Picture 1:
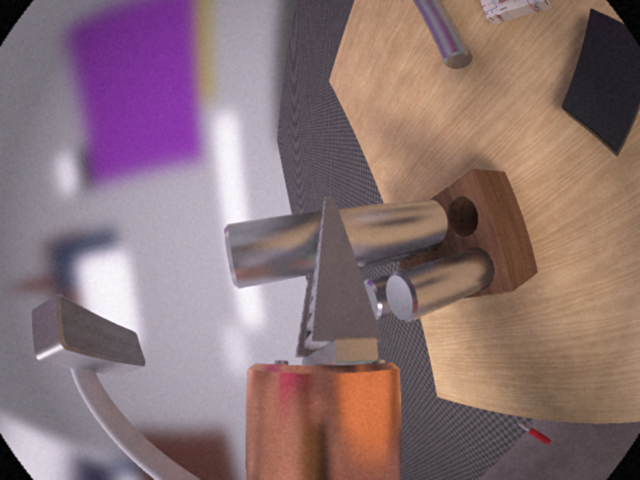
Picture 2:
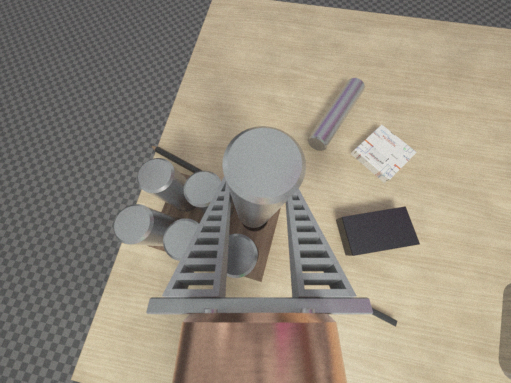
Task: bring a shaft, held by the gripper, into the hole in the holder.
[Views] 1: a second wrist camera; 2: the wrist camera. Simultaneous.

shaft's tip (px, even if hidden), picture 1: (432, 221)
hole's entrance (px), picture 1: (461, 217)
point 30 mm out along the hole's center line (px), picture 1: (435, 221)
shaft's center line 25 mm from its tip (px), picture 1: (405, 226)
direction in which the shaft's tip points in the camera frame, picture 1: [0.93, -0.16, 0.34]
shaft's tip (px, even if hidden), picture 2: (253, 211)
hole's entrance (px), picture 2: (254, 217)
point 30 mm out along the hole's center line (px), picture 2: (253, 212)
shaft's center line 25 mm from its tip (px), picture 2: (254, 207)
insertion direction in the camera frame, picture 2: [0.01, 0.28, 0.96]
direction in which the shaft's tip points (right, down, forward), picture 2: [-0.04, 0.24, 0.97]
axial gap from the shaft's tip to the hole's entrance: 34 mm
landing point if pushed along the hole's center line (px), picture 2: (254, 217)
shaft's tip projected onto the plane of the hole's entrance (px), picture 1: (461, 217)

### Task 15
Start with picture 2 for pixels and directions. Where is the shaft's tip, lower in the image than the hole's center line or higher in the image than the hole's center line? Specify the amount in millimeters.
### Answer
0 mm

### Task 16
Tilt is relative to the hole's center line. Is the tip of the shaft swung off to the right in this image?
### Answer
No.

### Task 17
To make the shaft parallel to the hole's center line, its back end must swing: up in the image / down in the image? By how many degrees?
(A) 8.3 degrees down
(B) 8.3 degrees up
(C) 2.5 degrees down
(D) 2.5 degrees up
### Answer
D

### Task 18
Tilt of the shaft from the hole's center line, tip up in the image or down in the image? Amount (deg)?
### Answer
2.5 degrees up
